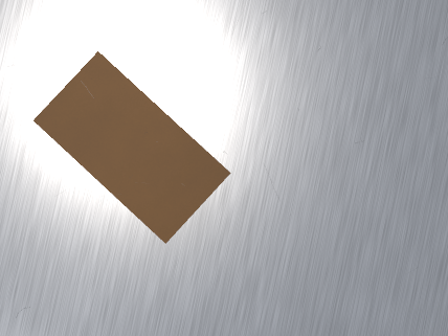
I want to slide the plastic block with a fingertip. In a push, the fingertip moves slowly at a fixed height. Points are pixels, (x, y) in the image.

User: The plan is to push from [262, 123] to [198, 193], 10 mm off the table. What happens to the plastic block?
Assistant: It slides, and turns clockwise by about 30° (seen from above).
